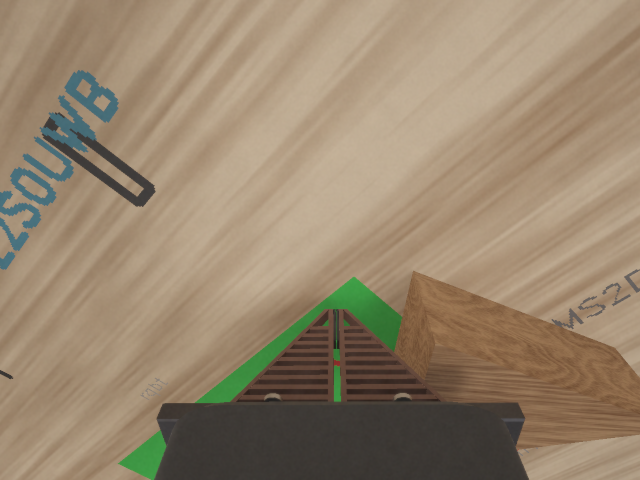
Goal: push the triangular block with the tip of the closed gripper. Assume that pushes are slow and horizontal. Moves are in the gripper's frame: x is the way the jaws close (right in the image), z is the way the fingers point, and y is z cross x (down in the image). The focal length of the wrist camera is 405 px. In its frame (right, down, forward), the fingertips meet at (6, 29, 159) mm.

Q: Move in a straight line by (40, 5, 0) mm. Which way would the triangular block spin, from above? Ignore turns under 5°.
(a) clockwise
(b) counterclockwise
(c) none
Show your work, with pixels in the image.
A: The push goes from (336, 313) to (436, 322).
In the image, it goes mostly right.
The center of mass is at (486, 372). Projected to the push's height, it's at (479, 357).
The push's line passes above the center of mass.
Pushing right, above the center of mass, turns it clockwise.
Answer: a
